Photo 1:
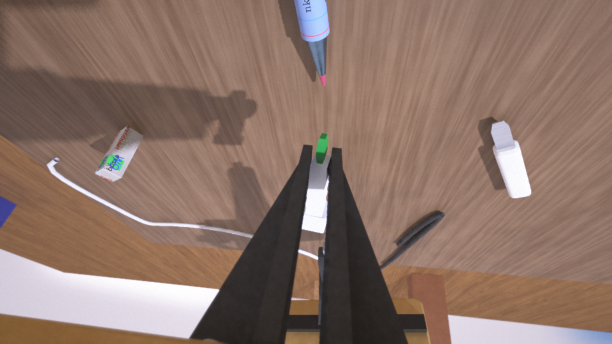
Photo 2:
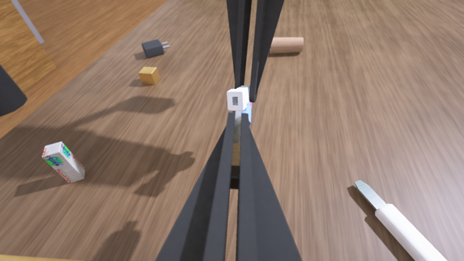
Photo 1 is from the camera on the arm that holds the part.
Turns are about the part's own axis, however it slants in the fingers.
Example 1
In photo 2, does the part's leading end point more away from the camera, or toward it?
Toward
